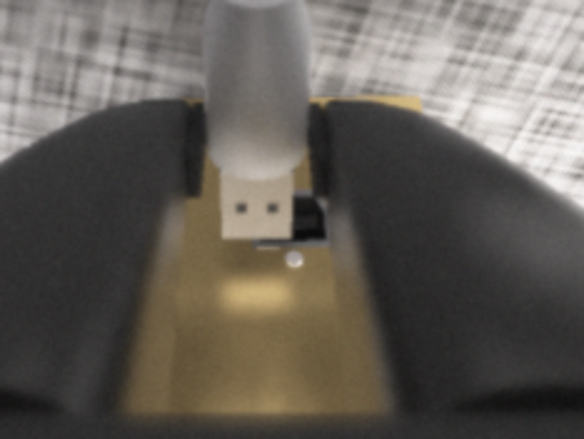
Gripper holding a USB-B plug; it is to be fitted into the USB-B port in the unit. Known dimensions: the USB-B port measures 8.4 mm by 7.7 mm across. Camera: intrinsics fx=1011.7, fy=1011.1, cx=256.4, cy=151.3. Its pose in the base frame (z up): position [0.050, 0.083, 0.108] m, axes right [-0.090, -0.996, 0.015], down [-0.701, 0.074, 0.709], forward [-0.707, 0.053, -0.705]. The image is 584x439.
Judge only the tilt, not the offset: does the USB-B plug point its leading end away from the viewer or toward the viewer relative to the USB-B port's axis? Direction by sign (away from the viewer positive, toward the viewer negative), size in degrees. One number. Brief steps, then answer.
If it were straight, the USB-B plug would be seen about 41° from end-on
It's seen about 38° from end-on
Its tail end leans 41 - 38 = 3° toward the viewer, so its leading end points away from the viewer
So: 3
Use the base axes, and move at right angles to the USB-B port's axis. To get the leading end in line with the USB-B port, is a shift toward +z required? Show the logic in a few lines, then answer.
Move to the right ≈ 4.4 mm, along [-0.09, -1.00, 0.04]
Move away from the viewer ≈ 3.4 mm, along [0.00, -0.04, -1.00]
z: 4.4 × 0.04 + 3.4 × -1.0 = -3.2 mm
So: No
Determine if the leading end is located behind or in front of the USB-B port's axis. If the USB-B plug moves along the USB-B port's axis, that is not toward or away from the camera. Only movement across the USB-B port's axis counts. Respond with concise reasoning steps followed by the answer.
Leading end at (256, 214), USB-B port at (292, 218)
Gap along the axis ≈ 4.4 mm
Pushed straight in, it lands at (256, 238)
Its miss has a component of 20.7 px toward the viewer
Scale that way ≈ 6.13 px/mm
Offset = 20.7 / 6.13 = 3.4 mm
So: In front
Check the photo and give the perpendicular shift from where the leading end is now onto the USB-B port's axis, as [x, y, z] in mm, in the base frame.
[-0.4, -4.5, -3.2]
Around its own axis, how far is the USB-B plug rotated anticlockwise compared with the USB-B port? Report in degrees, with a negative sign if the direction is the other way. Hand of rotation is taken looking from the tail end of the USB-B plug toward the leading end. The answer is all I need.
-1
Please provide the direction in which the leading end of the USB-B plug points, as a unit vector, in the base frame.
[-0.99, 0.09, -0.05]
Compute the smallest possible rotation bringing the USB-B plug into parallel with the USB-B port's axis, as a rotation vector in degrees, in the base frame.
[0, 3, 0]
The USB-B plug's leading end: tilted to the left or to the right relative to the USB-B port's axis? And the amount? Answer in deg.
0°
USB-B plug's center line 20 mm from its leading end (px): (257, 96)
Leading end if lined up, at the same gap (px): (292, 194)
